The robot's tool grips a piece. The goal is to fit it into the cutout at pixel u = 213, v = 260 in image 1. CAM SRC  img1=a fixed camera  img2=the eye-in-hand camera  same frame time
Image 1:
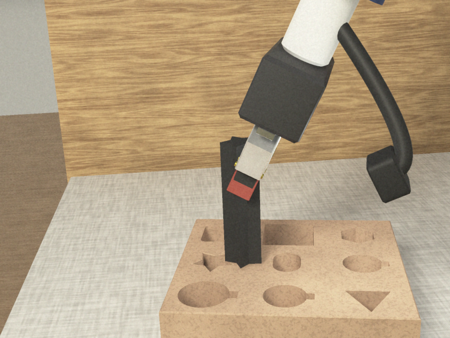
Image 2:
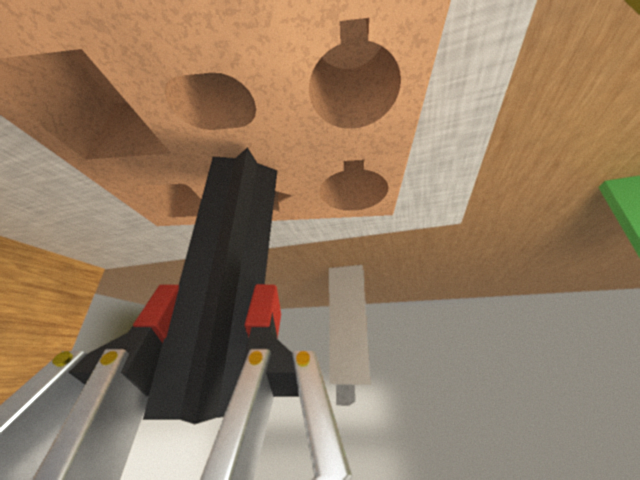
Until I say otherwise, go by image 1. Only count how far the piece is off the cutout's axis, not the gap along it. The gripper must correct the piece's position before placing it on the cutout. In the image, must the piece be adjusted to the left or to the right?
To the left
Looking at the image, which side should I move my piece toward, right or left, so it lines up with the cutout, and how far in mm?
Left, 30.1 mm
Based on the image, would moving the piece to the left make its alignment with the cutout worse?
No
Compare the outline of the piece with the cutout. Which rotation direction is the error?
Clockwise
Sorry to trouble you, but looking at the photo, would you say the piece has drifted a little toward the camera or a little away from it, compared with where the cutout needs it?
toward
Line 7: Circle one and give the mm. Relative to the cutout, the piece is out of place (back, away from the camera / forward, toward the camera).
Forward, toward the camera, 4.3 mm
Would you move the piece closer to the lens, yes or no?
No
